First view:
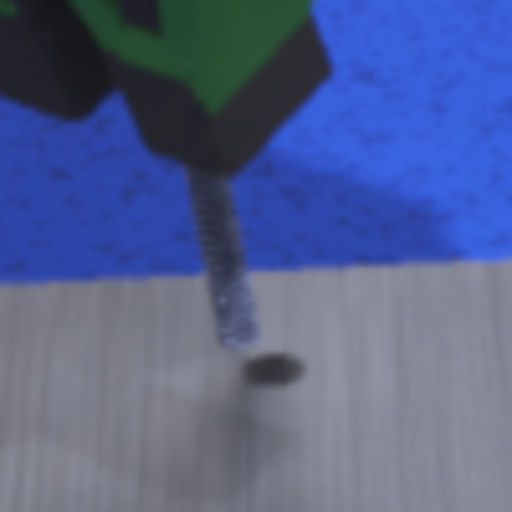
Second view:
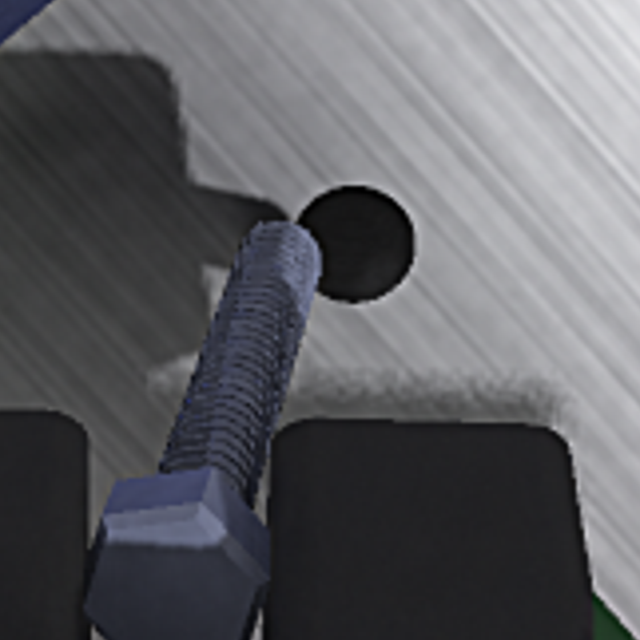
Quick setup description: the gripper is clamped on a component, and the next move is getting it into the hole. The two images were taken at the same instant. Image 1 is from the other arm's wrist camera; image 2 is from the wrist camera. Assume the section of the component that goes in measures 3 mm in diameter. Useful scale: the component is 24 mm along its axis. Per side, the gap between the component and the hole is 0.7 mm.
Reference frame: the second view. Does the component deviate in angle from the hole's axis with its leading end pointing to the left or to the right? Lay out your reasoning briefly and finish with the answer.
Leading end at (280, 258)
20 mm back along its center line: (191, 531)
If it were straight, that would be at (303, 537)
The difference has a component of 110.6 px to the left
At about 36.69 px/mm, that's 110.6 / 36.69 = 3.0 mm
Its back end leans asin(3.0 / 20) = 9° that way, so its leading end points to the right
=> Right

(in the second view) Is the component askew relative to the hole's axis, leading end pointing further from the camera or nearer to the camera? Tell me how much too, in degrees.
Further, 1°
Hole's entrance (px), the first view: (272, 370)
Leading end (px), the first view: (240, 341)
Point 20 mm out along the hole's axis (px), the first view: (251, 95)
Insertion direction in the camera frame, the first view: [0.00, 0.85, 0.52]
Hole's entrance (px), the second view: (353, 244)
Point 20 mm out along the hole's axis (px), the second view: (397, 514)
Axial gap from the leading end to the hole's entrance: 1.4 mm
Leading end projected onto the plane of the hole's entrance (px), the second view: (279, 243)
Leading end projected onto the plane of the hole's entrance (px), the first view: (242, 358)
